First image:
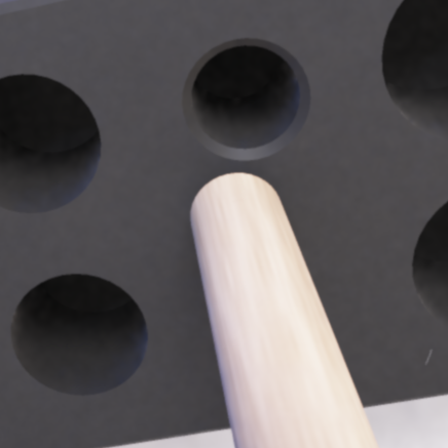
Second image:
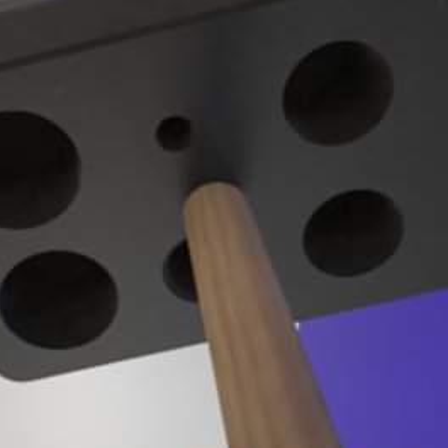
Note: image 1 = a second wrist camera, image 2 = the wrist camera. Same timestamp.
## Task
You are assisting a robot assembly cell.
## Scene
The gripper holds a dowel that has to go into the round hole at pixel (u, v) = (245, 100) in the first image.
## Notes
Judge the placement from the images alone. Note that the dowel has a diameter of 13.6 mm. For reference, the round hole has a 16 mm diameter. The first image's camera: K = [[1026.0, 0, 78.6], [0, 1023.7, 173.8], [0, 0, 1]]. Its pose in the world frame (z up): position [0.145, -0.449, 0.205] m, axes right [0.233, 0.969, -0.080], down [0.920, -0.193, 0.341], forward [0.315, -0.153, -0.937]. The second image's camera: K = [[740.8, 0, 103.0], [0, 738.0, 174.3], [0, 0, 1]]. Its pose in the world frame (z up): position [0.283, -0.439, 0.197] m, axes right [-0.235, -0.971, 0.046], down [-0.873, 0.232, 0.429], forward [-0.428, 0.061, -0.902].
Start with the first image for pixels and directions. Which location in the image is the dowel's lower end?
[236, 215]

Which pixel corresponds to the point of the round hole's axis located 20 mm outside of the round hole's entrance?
[257, 142]

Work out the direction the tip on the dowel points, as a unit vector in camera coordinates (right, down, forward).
[0.02, -0.39, 0.92]

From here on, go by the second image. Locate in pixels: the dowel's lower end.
[216, 212]

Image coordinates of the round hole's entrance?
[204, 268]

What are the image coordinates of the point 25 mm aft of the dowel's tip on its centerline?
[233, 274]

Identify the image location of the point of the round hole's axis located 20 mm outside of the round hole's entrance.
[221, 323]

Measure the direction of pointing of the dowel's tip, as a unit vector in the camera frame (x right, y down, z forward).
[0.02, -0.39, 0.92]

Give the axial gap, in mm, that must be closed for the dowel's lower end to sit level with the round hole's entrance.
4 mm

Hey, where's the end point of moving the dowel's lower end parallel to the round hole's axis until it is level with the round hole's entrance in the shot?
[212, 202]

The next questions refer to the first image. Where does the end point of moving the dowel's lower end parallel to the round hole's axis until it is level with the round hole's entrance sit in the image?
[234, 204]

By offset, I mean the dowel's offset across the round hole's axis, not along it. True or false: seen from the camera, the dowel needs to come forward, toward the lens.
True

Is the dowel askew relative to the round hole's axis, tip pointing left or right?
Left

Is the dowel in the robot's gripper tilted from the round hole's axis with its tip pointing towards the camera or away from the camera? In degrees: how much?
4 deg towards

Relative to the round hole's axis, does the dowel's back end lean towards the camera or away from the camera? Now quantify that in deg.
4 deg away

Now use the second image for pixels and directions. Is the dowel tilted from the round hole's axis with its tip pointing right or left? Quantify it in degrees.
2 deg right

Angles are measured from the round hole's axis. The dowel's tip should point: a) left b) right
a
